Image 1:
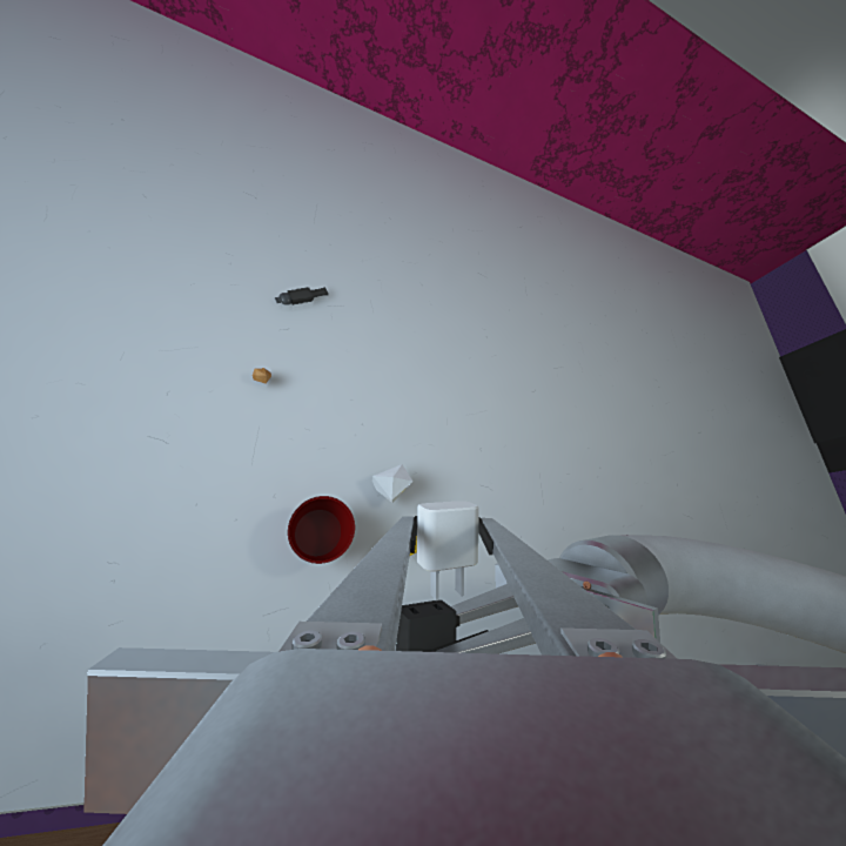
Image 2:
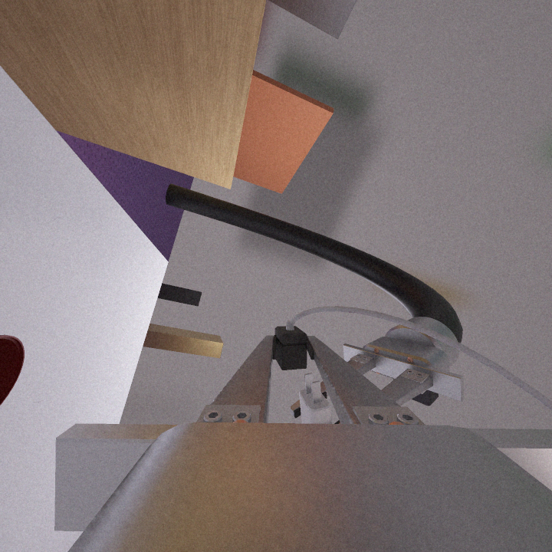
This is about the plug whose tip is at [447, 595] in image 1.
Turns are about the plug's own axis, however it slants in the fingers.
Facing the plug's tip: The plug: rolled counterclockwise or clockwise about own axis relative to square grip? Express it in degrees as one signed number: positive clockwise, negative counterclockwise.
22.4
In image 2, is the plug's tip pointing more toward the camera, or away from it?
toward
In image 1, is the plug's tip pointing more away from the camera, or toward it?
away
